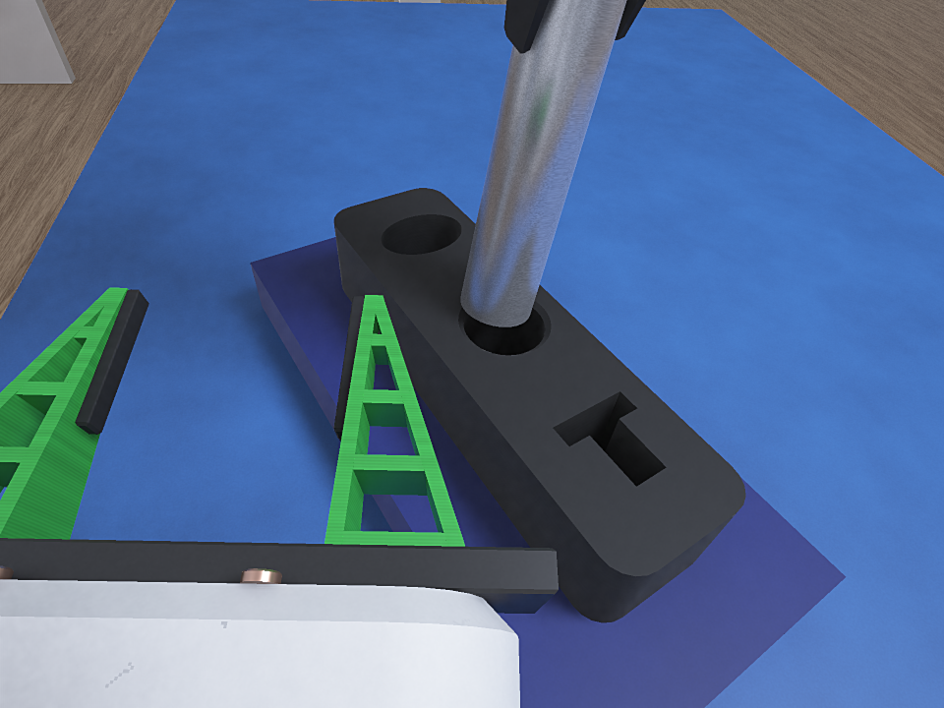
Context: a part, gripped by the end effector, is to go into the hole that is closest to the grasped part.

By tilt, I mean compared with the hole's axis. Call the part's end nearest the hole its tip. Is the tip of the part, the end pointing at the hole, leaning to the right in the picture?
No
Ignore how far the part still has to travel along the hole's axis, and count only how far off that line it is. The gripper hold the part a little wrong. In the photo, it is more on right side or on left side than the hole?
Left side
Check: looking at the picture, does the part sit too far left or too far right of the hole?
Too far left
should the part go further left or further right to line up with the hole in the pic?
further right
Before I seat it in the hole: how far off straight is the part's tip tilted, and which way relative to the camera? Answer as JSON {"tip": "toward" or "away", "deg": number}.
{"tip": "toward", "deg": 8}
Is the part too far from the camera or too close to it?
Too far from the camera, by 6 mm.
